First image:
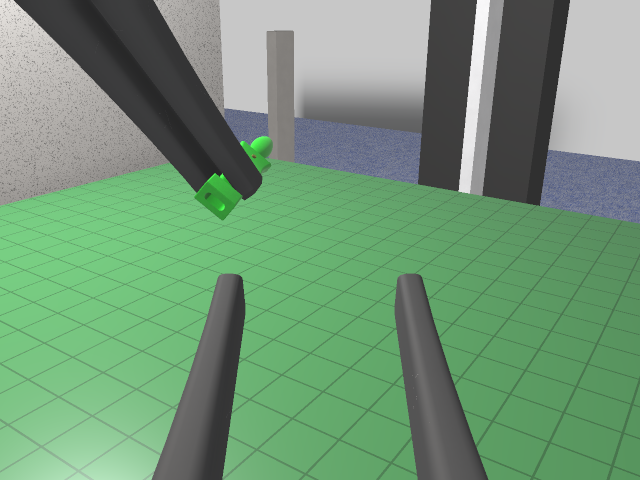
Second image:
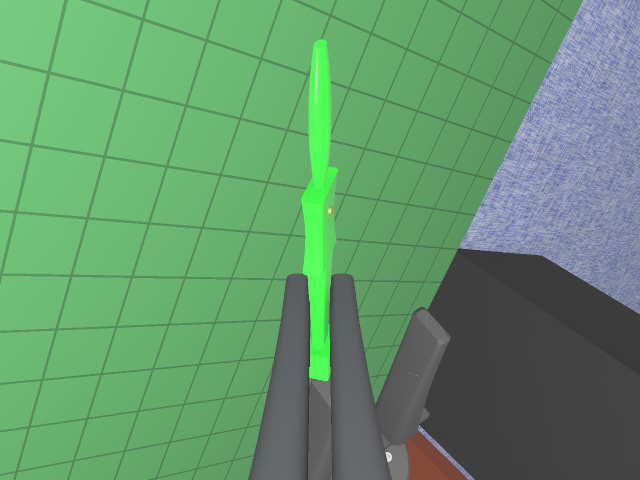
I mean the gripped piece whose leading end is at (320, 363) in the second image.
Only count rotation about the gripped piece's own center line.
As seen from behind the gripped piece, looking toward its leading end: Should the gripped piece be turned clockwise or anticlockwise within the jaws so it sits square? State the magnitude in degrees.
Anticlockwise, 14°

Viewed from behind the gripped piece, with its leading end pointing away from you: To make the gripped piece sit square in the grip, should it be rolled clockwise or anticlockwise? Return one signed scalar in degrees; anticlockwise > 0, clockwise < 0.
14

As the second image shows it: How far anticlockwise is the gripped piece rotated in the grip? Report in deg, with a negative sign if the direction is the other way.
-14
